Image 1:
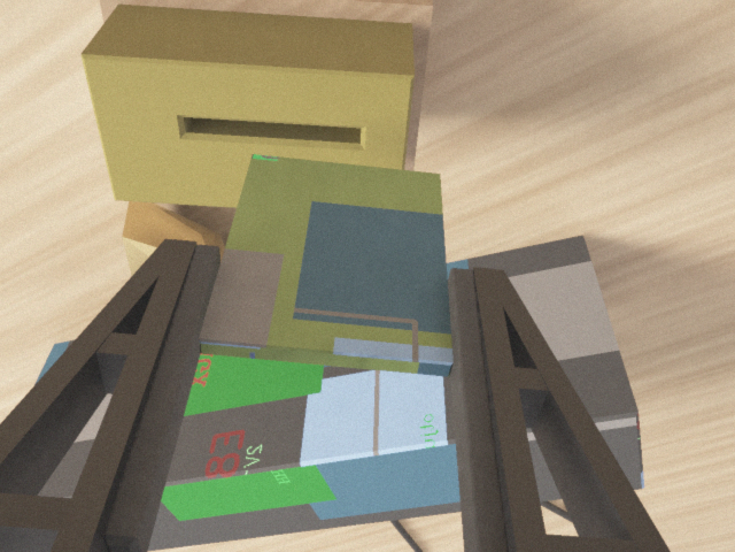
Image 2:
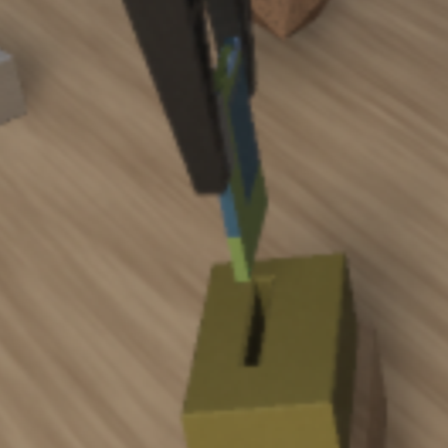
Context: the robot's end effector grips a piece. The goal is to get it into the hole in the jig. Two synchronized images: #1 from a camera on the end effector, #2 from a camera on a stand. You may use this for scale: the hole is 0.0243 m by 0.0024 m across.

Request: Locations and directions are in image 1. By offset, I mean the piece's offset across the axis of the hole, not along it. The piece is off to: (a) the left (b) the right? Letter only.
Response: b

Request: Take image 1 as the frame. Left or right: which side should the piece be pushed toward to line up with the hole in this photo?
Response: left

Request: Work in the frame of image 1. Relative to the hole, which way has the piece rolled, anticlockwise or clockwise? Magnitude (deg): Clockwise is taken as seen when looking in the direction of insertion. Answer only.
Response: clockwise, 3 degrees

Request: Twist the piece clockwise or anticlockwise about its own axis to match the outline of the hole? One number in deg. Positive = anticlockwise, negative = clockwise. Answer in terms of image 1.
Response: 3

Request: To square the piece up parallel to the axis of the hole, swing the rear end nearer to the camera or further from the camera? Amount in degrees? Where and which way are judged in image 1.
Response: 0 degrees
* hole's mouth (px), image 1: (272, 133)
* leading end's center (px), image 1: (346, 169)
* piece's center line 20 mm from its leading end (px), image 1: (335, 274)
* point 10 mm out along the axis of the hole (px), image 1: (261, 174)
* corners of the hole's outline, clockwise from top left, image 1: (182, 119), (360, 130), (360, 146), (184, 135)
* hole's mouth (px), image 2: (257, 319)
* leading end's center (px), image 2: (253, 242)
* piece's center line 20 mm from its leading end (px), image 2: (232, 137)
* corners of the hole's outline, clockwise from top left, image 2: (256, 279), (271, 278), (257, 363), (242, 364)
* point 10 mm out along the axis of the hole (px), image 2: (247, 269)
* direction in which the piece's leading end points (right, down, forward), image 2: [0.06, 0.82, 0.57]
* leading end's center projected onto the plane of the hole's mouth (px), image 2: (261, 283)
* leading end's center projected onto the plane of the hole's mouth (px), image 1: (349, 135)

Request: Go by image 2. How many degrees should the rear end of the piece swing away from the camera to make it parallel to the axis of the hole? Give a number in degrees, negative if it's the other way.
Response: 0

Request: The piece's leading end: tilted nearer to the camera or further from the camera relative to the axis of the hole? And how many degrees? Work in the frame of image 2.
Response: 0 degrees

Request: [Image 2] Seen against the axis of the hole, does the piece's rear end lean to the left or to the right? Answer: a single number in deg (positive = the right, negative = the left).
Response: 0
